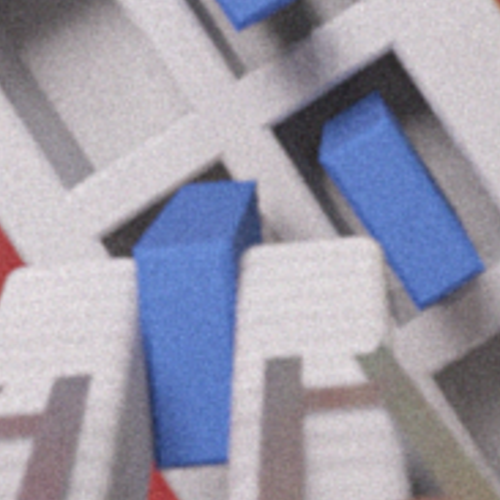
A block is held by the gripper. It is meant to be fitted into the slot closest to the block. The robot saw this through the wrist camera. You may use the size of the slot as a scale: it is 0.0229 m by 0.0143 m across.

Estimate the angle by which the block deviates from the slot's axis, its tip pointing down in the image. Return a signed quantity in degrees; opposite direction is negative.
0
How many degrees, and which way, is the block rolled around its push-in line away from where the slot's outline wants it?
28° clockwise.
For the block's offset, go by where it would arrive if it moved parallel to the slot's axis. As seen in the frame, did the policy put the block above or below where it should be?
Above
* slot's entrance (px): (224, 300)
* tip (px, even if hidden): (229, 265)
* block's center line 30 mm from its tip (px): (200, 337)
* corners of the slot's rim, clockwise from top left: (97, 241), (221, 159), (352, 360), (227, 441)
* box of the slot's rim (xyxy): [97, 159, 352, 441]
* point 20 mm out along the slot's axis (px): (207, 348)
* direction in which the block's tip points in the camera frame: [0.03, 0.00, 1.00]
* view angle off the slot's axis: 12°
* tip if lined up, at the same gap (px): (218, 316)
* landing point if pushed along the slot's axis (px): (234, 251)
